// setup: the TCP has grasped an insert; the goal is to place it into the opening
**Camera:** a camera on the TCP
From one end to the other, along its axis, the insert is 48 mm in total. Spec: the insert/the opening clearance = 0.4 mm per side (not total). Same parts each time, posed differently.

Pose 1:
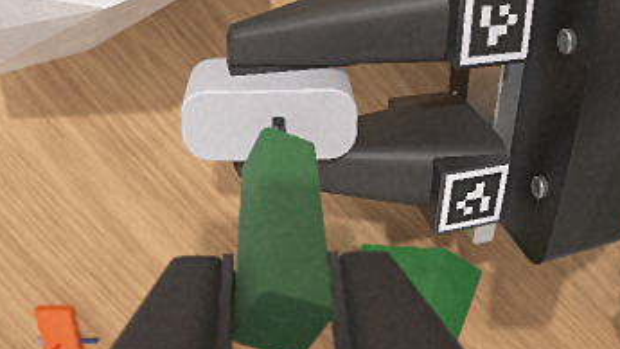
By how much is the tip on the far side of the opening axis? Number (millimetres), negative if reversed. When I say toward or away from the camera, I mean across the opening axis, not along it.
0.0
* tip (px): (277, 135)
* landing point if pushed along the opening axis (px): (277, 131)

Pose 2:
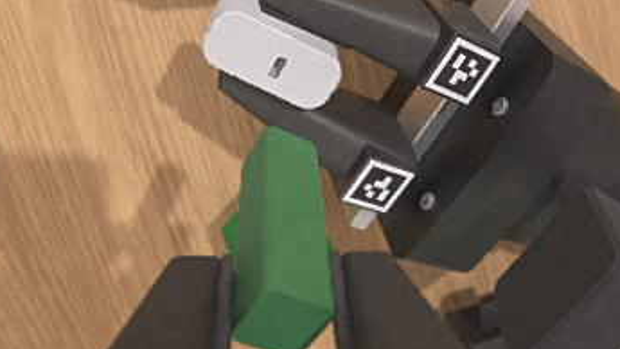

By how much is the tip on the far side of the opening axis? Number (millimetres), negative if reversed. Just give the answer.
-2.7
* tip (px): (277, 134)
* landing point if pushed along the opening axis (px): (276, 58)

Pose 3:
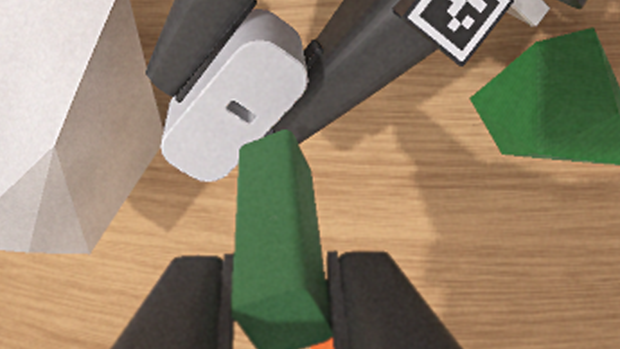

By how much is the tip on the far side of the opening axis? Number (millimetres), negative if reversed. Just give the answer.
4.3
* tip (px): (274, 138)
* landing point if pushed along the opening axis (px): (274, 130)

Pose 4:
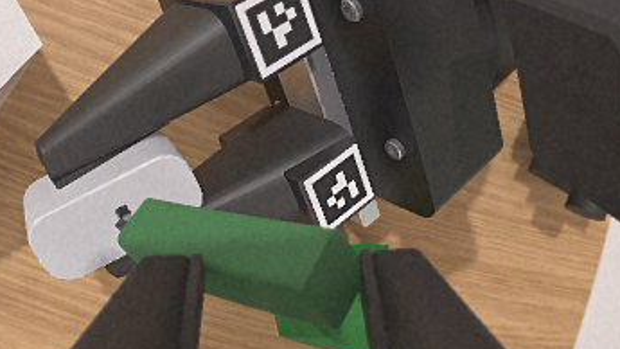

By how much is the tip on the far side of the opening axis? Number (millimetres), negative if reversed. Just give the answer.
0.1
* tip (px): (123, 229)
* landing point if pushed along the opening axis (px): (120, 223)
